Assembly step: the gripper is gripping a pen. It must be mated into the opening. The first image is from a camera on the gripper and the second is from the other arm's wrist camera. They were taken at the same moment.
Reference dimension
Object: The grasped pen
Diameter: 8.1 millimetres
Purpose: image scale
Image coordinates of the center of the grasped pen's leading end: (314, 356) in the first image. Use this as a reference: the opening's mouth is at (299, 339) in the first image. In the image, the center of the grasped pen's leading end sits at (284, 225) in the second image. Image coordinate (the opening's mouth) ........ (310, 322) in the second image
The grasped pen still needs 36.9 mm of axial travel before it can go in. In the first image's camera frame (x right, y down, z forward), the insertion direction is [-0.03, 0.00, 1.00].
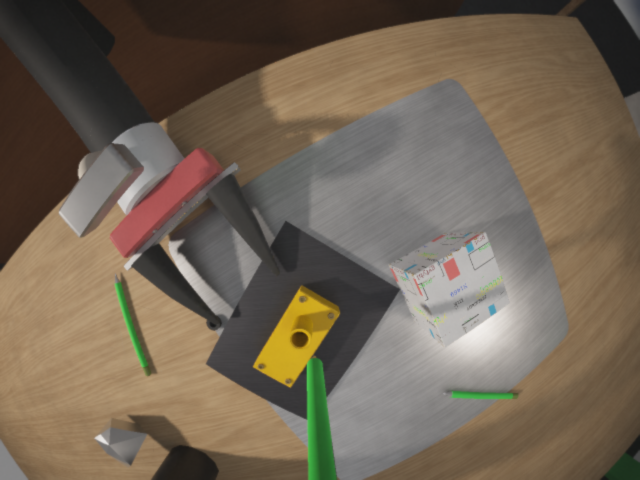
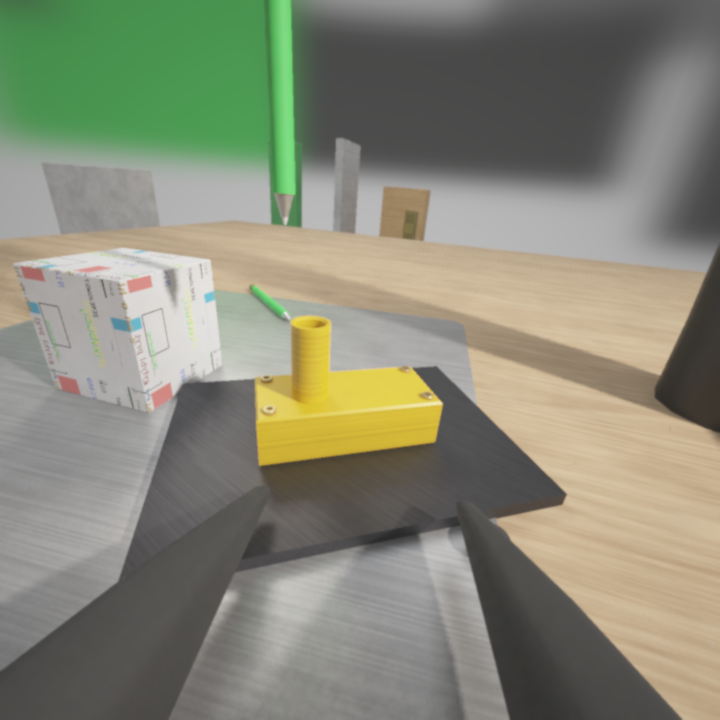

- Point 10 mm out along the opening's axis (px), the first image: (298, 345)
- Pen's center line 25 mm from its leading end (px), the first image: (315, 377)
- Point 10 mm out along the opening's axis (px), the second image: (311, 298)
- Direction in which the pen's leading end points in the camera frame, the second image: [-0.05, 0.92, 0.40]
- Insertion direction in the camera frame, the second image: [-0.07, 0.90, 0.43]
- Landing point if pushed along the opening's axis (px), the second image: (286, 317)
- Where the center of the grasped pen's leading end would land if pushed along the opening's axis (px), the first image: (315, 334)

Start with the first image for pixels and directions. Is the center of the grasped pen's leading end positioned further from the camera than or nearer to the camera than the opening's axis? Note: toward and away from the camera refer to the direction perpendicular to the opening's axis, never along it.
Nearer

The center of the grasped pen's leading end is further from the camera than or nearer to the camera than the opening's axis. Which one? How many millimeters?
5.6 mm nearer

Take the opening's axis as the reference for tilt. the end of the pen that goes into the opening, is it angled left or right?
left

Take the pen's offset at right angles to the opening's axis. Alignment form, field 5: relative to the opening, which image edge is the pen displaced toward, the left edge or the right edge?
Right edge

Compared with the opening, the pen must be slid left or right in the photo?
Left

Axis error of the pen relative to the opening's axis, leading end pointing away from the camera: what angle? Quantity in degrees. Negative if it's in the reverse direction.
0
